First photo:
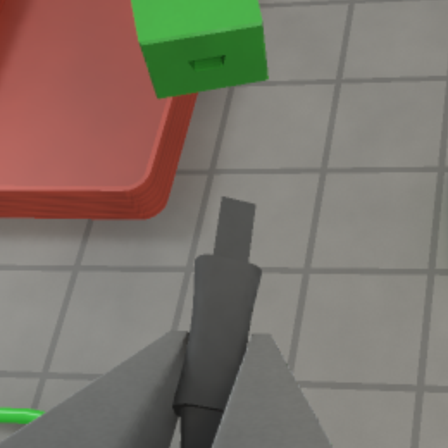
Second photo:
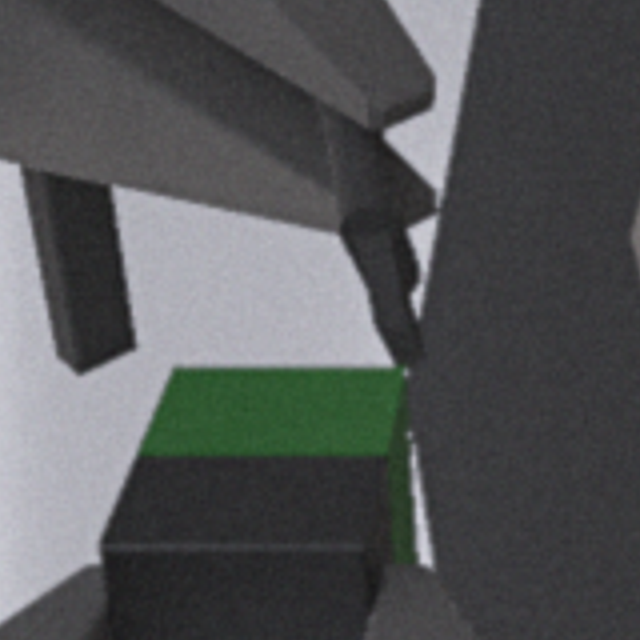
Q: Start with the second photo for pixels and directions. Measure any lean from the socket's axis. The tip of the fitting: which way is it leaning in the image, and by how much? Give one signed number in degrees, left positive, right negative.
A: -17°
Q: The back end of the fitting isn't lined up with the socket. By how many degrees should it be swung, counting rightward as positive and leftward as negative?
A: +17°
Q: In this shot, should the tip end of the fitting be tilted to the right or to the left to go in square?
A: It should be tilted to the left.
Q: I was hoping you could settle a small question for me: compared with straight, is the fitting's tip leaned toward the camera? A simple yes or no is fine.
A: No
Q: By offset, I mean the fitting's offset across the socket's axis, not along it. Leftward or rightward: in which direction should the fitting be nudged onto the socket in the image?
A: Leftward
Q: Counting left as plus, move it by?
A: 4.5 mm
